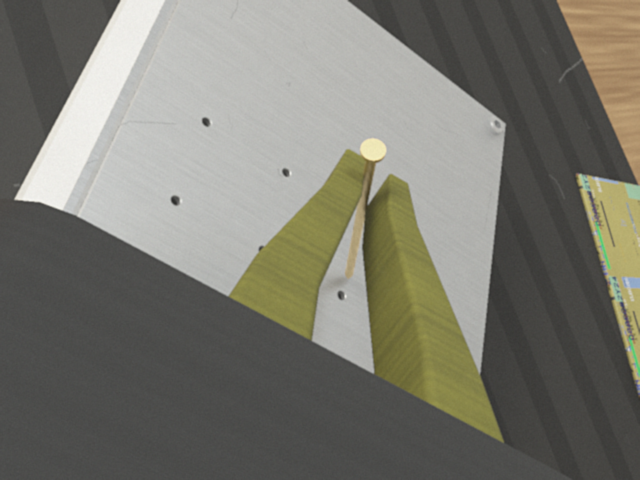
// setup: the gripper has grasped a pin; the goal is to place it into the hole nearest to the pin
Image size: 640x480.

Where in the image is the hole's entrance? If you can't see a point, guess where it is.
(341, 295)

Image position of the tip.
(348, 278)

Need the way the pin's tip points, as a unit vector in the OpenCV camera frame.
[-0.04, 0.43, 0.90]

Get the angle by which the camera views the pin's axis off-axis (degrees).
23°

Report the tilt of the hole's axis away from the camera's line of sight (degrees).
42°

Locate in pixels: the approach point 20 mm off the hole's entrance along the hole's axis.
(397, 269)

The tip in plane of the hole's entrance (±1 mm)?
yes

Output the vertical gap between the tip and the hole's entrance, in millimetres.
0.2 mm

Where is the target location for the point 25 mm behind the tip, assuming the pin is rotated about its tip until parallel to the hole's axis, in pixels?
(418, 243)

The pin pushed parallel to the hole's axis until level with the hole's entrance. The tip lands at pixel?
(347, 278)

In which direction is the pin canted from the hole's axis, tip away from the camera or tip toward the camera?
away

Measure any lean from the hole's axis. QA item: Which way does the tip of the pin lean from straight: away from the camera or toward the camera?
The tip leans 29° away from the camera.

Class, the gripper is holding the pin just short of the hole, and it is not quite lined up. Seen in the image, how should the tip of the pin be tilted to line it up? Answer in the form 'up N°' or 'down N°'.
up 18°

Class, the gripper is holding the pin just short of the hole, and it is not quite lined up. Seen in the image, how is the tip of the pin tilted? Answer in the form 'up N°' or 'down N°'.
down 18°

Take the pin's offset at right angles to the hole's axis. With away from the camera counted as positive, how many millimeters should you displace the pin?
-4.1 mm

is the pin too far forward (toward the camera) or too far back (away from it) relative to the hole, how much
too far back, 4.1 mm
